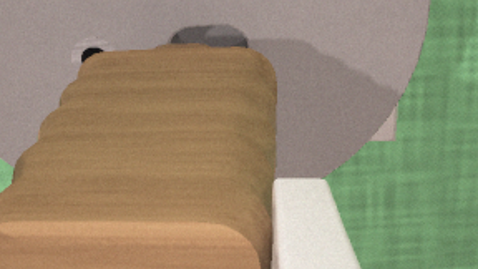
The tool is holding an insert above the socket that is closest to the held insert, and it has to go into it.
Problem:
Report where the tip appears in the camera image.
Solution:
(184, 66)
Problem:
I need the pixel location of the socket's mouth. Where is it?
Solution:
(208, 50)
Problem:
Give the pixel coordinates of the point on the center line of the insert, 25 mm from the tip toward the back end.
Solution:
(163, 126)
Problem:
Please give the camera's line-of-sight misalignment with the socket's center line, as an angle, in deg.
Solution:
26
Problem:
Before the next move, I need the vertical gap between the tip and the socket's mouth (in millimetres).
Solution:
7.0
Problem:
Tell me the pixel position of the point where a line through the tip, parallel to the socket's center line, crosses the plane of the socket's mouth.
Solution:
(188, 50)
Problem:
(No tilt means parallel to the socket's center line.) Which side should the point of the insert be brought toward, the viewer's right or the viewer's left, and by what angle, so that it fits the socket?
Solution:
The viewer's left, 2°
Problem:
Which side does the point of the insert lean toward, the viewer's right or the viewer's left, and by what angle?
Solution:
The viewer's right, 2°
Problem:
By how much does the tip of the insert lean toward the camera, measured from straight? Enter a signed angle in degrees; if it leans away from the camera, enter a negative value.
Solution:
-5°
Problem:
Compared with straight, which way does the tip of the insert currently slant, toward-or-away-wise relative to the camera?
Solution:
Away from the camera
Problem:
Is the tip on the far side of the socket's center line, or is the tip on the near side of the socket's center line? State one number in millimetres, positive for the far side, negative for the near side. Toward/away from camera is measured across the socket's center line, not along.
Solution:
1.0
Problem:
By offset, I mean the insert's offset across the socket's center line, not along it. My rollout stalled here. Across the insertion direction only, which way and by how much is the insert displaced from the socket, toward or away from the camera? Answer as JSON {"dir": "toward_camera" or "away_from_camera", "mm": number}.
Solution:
{"dir": "away_from_camera", "mm": 1.0}
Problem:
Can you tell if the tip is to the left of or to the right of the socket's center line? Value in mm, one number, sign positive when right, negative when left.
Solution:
-3.9
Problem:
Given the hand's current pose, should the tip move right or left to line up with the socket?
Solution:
Right
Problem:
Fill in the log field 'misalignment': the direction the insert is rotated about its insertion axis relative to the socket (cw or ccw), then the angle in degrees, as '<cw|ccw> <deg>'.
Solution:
cw 2
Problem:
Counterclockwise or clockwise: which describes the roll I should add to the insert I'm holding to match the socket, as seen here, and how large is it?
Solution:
Counterclockwise, 2°.
